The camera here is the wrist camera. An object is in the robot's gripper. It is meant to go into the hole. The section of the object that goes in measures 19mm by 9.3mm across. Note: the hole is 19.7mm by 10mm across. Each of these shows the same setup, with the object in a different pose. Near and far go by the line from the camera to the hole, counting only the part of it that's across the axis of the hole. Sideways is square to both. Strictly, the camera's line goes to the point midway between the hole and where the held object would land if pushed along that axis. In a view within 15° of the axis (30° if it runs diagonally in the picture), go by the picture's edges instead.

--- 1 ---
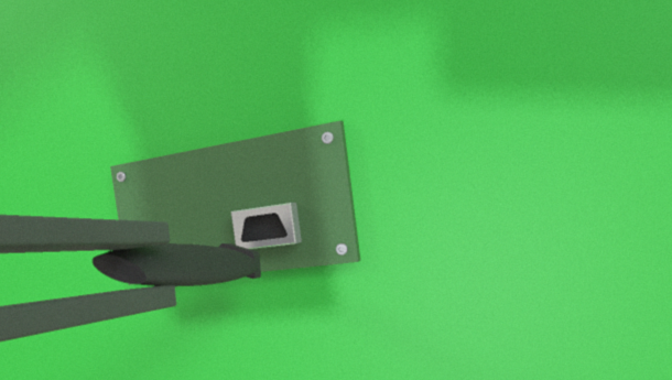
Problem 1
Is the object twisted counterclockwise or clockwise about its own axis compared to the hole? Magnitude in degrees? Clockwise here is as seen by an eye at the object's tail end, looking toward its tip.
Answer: clockwise, 22°

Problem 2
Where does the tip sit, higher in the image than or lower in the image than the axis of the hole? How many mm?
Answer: lower, 10.4 mm

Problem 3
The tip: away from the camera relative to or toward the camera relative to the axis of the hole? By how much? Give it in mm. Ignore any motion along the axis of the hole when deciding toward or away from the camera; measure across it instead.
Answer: away, 5.5 mm
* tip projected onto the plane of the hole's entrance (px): [255, 256]
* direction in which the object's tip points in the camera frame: [0.38, -0.04, 0.92]

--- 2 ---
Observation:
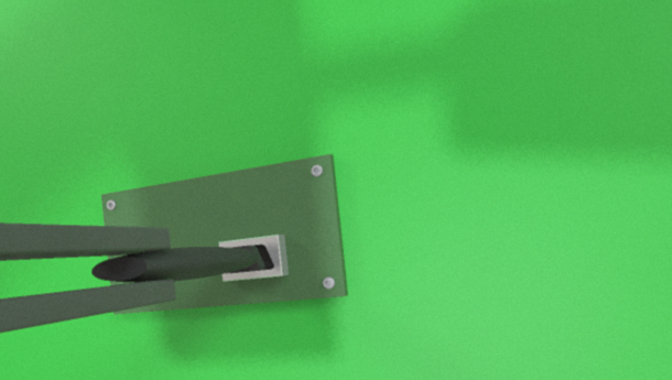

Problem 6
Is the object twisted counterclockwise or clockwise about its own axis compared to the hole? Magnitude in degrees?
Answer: 0°

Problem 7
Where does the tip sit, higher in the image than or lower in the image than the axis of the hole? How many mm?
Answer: 0.0 mm

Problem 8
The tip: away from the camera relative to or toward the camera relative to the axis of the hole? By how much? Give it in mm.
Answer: 0.0 mm
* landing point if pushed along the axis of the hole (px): [249, 258]
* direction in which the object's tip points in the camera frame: [0.38, -0.04, 0.92]

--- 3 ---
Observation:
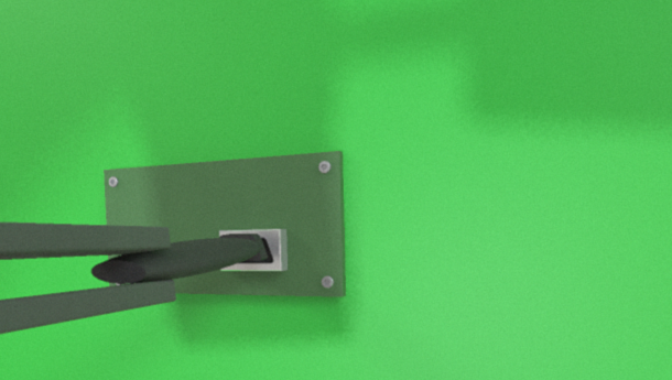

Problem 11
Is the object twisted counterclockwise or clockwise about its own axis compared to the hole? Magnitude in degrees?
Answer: clockwise, 1°

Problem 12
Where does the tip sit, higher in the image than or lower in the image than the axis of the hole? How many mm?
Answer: higher, 2.0 mm

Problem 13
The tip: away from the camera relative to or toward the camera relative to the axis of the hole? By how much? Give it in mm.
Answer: toward, 0.5 mm
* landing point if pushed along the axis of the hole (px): [249, 245]
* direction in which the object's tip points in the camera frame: [0.40, -0.12, 0.91]

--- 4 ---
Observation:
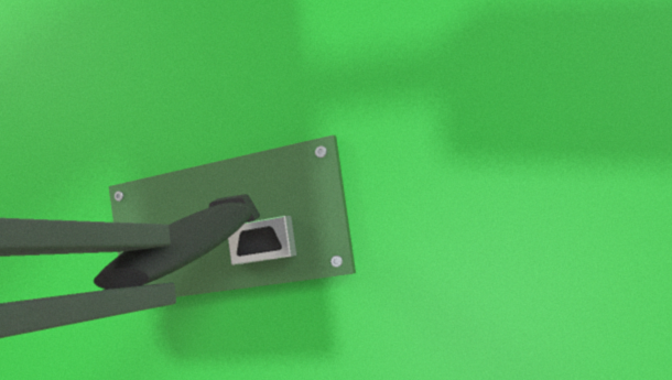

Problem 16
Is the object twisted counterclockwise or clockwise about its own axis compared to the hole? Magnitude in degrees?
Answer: clockwise, 2°

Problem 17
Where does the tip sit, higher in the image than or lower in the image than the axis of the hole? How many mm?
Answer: higher, 12.6 mm

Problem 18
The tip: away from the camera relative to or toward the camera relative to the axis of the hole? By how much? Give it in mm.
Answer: away, 3.2 mm
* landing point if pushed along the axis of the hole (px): [251, 207]
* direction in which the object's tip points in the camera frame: [0.35, -0.33, 0.88]

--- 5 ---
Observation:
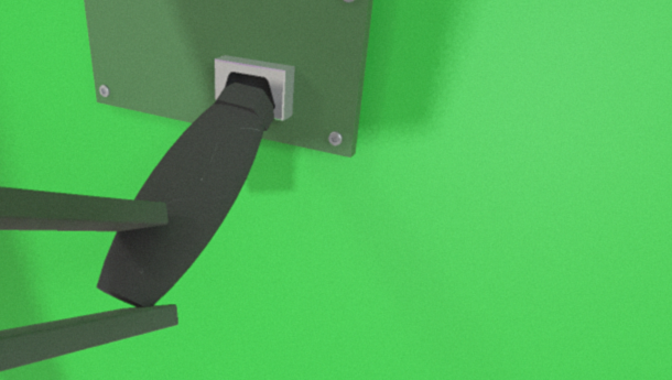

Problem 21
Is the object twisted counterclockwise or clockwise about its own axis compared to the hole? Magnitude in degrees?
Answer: clockwise, 3°

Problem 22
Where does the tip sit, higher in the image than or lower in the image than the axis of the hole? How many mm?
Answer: lower, 1.4 mm

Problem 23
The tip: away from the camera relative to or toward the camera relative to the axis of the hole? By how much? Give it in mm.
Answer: toward, 1.5 mm
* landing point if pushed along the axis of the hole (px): [253, 92]
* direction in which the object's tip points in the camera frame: [0.44, -0.82, 0.36]

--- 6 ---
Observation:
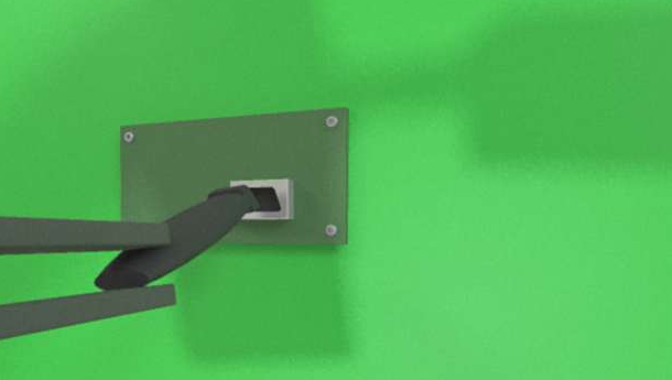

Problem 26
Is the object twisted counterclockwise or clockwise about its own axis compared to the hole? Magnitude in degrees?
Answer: counterclockwise, 7°

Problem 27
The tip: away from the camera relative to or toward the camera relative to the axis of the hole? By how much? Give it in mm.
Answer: toward, 0.3 mm
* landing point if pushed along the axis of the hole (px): [258, 199]
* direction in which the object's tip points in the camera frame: [0.34, -0.38, 0.86]

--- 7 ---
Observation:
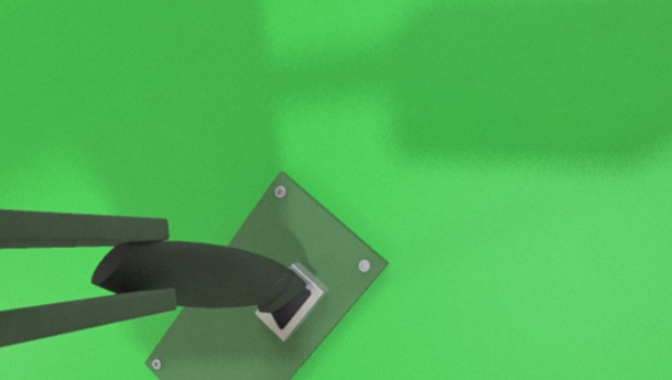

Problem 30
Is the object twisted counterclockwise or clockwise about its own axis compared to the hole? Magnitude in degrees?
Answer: clockwise, 14°

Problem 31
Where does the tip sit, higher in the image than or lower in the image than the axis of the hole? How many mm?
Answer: higher, 4.4 mm

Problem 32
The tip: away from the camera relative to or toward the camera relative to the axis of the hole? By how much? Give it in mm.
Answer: toward, 5.3 mm
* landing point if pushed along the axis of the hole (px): [295, 287]
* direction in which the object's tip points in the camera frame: [0.63, 0.12, 0.76]

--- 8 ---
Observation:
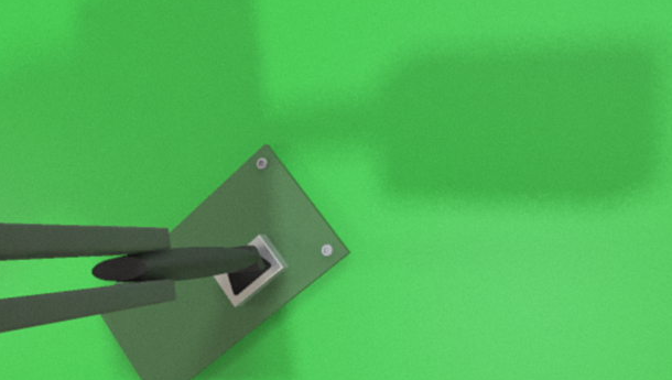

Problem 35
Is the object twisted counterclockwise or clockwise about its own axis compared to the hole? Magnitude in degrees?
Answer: clockwise, 32°

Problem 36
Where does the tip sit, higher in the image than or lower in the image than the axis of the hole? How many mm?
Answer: higher, 4.7 mm

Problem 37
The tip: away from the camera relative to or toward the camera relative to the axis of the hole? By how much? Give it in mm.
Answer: toward, 0.9 mm
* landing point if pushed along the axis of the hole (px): [247, 258]
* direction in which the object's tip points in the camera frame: [0.38, -0.04, 0.92]
